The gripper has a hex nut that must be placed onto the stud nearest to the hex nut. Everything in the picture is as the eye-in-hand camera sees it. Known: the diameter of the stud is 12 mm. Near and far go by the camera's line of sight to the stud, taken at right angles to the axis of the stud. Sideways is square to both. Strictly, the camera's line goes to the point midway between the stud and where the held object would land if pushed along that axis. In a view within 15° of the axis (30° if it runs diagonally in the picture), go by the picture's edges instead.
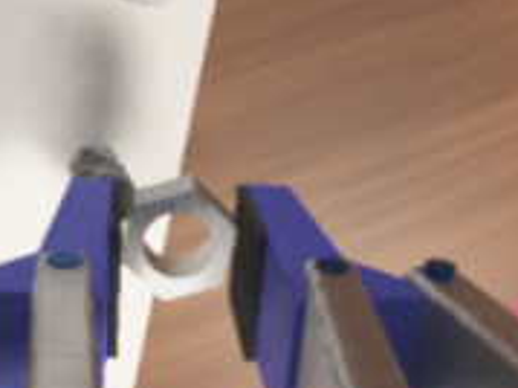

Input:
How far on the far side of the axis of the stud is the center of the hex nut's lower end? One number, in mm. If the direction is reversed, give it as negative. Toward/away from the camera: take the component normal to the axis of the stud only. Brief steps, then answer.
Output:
Leading end at (176, 226), stud at (108, 199)
Gap along the axis ≈ 5.3 mm
Pushed straight on, it lands at (170, 217)
Its miss has a component of 46.8 px further from the camera
Scale that way ≈ 4.75 px/mm
Offset = 46.8 / 4.75 = 9.9 mm
Final answer: 9.9

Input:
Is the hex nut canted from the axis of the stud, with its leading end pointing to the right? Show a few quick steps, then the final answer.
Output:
Leading end at (176, 226)
10 mm back along its center line: (178, 246)
If it were straight, that would be at (188, 245)
The difference has a component of 8.9 px to the left
At about 5.53 px/mm, that's 8.9 / 5.53 = 1.6 mm
Its rear end leans asin(1.6 / 10) = 9° that way, so its leading end points to the right
Final answer: Yes

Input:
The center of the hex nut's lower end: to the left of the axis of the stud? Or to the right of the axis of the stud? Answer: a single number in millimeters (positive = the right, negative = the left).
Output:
8.7

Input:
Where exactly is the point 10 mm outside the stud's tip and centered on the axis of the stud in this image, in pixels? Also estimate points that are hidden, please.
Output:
(116, 216)

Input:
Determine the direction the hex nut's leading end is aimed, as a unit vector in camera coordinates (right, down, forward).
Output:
[-0.05, -0.26, 0.96]

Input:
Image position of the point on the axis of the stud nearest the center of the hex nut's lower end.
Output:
(112, 208)
